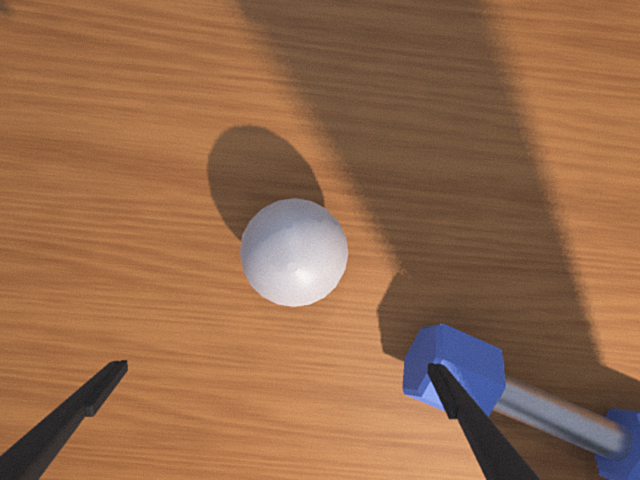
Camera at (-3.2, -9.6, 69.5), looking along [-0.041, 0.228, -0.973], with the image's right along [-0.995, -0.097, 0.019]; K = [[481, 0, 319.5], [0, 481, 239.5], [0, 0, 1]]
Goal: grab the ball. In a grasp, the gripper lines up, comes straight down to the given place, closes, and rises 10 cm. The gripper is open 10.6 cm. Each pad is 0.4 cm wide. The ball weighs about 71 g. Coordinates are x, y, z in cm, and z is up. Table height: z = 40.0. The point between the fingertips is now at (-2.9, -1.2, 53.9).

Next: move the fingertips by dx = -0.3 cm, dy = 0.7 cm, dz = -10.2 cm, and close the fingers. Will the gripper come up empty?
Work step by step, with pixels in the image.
Open fingertips: (199, 289) and (387, 291)
Their height above the table: 3.8 cm
Way in: clear.
The fingers overlap it by 1.7 cm from their tips.
They meet a corner or a slope.
That's too steep for friction to hold.
Answer: Yes.
